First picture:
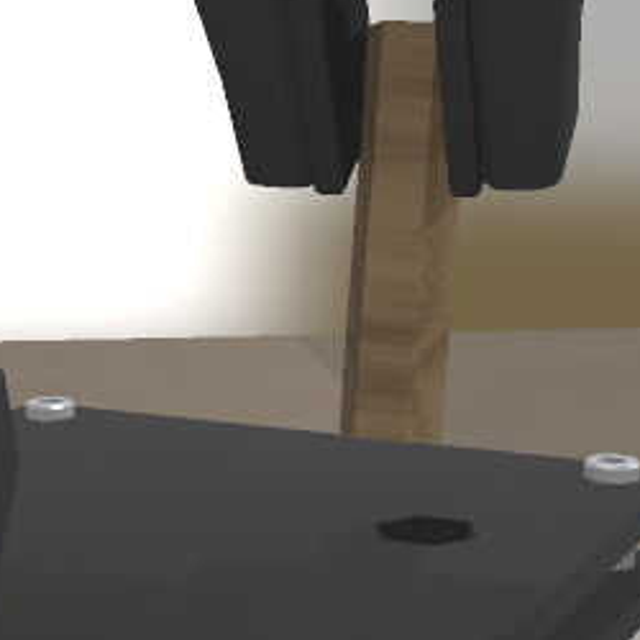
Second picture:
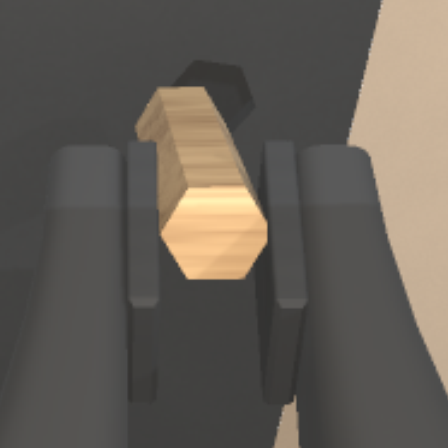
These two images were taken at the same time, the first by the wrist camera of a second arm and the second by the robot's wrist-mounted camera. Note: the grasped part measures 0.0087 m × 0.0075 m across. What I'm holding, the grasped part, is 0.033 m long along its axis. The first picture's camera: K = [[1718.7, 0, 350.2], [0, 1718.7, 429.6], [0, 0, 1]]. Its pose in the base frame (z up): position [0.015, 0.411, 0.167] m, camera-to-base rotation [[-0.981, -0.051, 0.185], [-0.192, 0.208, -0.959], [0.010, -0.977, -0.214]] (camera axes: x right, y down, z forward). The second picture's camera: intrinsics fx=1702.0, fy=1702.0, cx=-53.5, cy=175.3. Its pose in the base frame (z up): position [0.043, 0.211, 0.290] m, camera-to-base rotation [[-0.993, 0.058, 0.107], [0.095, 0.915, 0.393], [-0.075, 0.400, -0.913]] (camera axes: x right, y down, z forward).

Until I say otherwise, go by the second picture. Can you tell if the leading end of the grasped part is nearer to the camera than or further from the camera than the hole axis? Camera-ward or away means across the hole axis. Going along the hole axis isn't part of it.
nearer
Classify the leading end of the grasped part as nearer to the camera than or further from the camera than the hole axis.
nearer
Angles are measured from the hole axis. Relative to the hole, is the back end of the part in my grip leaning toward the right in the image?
Yes
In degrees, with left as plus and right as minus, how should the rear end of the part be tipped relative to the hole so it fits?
+3.0°
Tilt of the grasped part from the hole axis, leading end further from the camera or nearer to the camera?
further
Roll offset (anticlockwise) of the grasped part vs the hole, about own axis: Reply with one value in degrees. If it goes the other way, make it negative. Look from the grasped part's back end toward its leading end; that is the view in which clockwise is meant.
+9.5
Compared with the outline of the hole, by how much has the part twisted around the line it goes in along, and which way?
Anticlockwise, 9.5°.
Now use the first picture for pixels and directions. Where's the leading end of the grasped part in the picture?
[389, 436]
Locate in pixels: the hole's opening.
[426, 530]
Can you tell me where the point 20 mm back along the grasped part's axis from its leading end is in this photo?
[407, 194]
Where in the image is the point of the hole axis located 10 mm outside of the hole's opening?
[428, 412]
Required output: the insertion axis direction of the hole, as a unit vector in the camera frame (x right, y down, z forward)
[-0.01, 0.98, 0.21]
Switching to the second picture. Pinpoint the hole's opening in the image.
[210, 100]
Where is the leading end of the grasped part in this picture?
[180, 125]
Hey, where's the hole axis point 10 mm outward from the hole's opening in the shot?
[217, 138]
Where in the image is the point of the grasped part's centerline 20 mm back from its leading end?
[200, 184]
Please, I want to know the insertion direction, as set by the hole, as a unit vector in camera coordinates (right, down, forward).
[0.07, -0.40, 0.91]
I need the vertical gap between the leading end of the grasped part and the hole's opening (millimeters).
7.7
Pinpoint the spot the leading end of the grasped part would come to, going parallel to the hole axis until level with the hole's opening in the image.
[176, 96]
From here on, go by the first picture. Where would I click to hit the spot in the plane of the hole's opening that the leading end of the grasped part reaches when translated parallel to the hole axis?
[388, 525]
